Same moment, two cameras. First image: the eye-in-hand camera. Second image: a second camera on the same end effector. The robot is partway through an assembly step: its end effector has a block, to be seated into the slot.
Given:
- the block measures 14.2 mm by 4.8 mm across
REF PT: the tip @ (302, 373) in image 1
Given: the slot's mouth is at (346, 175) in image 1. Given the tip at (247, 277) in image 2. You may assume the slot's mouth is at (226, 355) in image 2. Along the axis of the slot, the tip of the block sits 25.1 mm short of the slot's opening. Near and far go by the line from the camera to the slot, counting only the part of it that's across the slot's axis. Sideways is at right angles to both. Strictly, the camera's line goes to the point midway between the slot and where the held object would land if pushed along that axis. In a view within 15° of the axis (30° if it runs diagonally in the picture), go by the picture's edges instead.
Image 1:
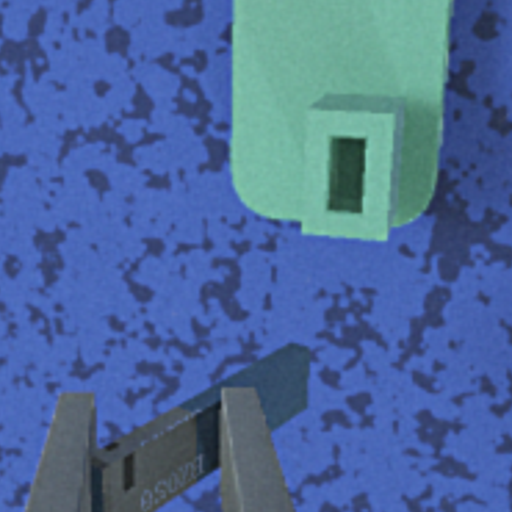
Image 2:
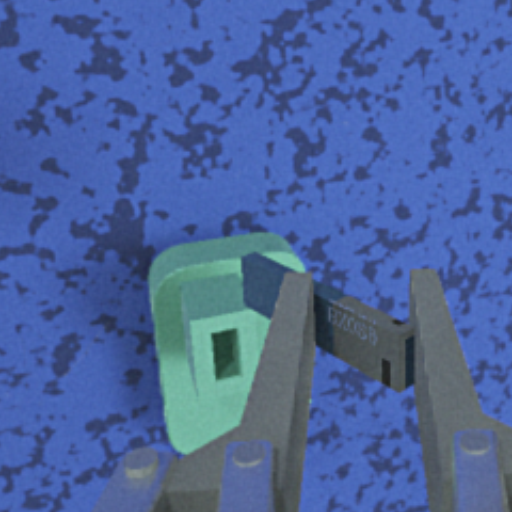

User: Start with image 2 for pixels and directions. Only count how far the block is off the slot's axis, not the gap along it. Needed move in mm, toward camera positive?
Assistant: -36 mm
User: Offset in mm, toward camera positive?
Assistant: 36 mm
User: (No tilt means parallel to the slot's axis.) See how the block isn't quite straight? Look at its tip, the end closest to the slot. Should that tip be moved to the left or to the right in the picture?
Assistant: Right
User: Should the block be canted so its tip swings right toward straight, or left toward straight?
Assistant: Right
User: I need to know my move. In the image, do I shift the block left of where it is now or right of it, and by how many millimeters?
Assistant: Left of it, 14 mm
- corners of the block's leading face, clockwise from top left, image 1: (297, 345), (309, 348), (307, 401), (295, 397)
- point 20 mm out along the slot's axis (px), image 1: (332, 196)
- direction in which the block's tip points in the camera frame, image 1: [0.61, -0.24, 0.75]
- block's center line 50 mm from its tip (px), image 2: (377, 345)
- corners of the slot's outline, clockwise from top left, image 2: (211, 334), (237, 328), (240, 376), (215, 382)
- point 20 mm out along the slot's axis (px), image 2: (238, 390)
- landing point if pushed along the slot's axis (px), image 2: (230, 243)
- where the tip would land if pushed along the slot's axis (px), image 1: (322, 329)
